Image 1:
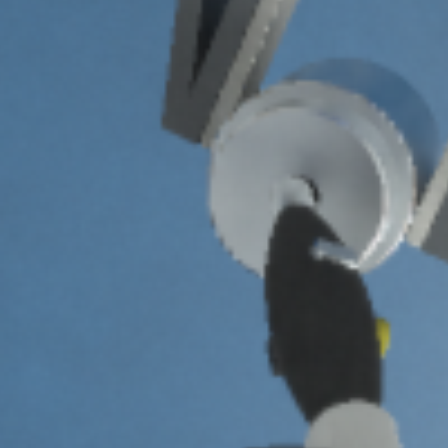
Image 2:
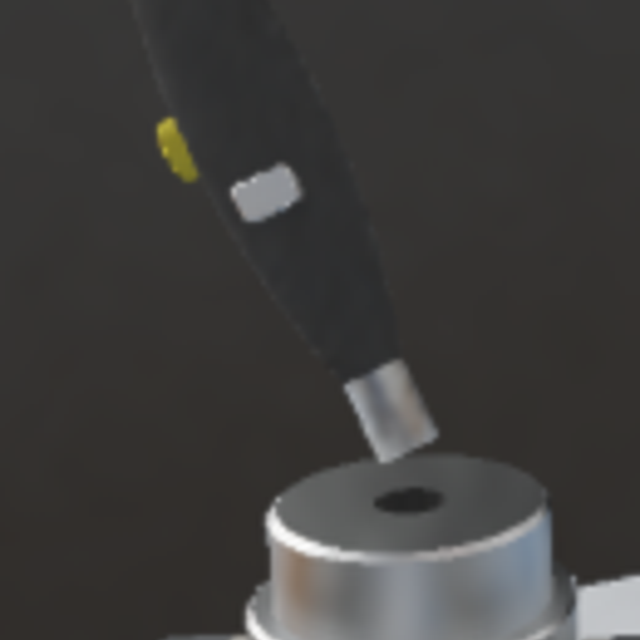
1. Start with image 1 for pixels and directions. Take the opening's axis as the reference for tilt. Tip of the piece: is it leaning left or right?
Left.

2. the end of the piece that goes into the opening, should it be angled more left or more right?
right

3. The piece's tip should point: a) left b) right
b

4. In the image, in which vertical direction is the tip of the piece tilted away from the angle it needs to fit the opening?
Up

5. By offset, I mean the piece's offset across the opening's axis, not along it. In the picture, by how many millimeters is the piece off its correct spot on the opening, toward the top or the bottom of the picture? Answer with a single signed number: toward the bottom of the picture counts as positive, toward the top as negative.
-1 mm

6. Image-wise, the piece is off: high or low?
High

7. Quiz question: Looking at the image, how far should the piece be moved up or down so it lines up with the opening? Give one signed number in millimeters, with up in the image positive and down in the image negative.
-1 mm
